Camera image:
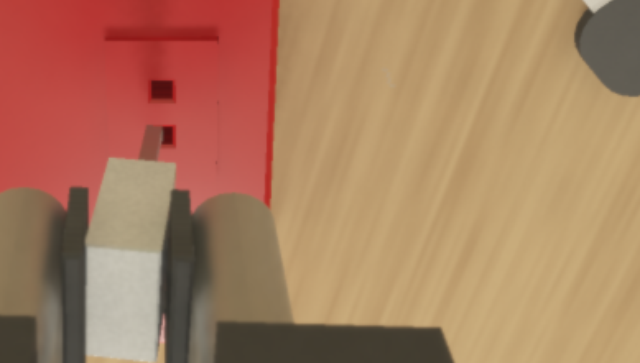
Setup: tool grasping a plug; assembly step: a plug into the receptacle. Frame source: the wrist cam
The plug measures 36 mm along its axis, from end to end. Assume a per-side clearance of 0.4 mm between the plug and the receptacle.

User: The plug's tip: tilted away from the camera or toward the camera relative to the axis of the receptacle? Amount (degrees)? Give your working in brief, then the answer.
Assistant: Tip at [153, 155]
30 mm back along its center line: [127, 277]
If it were straight, that would be at [145, 278]
The difference has a component of 0.1 px toward the camera
At about 6.44 px/mm, that's 0.1 / 6.44 = 0.0 mm
Its back end leans asin(0.0 / 30) = 0° that way
=> 0°
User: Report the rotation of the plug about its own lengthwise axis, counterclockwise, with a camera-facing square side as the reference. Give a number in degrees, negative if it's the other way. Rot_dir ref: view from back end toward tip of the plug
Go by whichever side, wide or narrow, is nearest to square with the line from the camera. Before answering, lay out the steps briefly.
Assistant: Across its tip, its midline runs from [145, 155] to [161, 156]
Square to the camera, that would run from [145, 153] to [161, 157]
So it's rolled about 8° counterclockwise
=> 8
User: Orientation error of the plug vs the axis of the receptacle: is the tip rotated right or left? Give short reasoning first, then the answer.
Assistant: Tip at [153, 155]
30 mm back along its center line: [127, 277]
If it were straight, that would be at [145, 278]
The difference has a component of 18.5 px left
At about 8.04 px/mm, that's 18.5 / 8.04 = 2.3 mm
Its back end leans asin(2.3 / 30) = 4° that way, so its tip points right
=> Right
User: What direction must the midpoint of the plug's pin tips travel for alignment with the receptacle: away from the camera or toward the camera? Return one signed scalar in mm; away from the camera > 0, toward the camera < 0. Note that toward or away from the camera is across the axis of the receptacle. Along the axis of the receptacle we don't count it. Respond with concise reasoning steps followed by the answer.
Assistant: Tip at [153, 155], receptacle at [162, 114]
Gap along the axis ≈ 8.8 mm
Pushed straight in, it lands at [155, 127]
Its miss has a component of 13.0 px away from the camera
Scale that way ≈ 5.59 px/mm
Offset = 13.0 / 5.59 = 2.3 mm
=> -2.3
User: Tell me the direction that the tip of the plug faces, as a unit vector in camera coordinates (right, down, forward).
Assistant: [0.14, -0.47, 0.87]
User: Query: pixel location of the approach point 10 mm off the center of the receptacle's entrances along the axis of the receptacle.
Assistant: [160, 146]
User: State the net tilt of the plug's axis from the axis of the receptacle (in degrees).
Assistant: 4°
